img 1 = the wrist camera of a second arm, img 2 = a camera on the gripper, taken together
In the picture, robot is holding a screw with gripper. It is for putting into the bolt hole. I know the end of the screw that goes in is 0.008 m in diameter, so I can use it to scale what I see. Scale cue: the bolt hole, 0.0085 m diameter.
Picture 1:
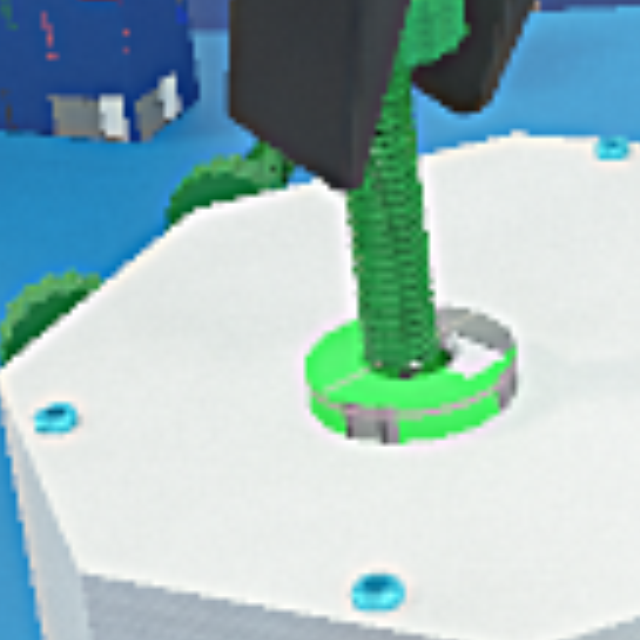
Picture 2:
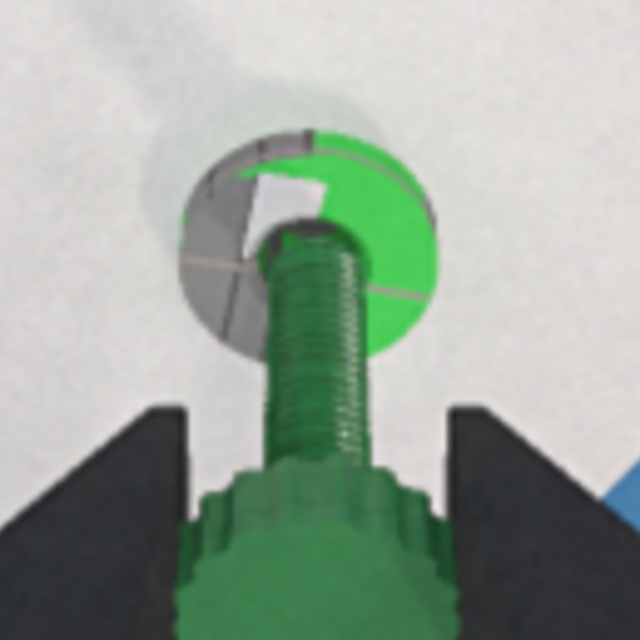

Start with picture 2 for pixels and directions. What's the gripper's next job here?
Shift the screw 0.7 mm to the left and 0.5 mm toward the viewer. Then slide it straight in.
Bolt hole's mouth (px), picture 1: (409, 353)
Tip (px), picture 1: (401, 354)
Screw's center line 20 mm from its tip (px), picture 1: (380, 170)
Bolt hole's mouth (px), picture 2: (308, 268)
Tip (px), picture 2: (317, 274)
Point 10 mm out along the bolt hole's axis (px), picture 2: (308, 343)
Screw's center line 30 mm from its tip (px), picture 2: (316, 527)
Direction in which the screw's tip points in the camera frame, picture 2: [0.00, -0.58, 0.81]
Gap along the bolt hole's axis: 0.2 mm
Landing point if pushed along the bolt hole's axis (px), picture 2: (317, 273)
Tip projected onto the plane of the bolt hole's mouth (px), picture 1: (401, 355)

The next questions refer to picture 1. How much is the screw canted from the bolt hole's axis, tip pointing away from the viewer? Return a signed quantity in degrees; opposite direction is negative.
0
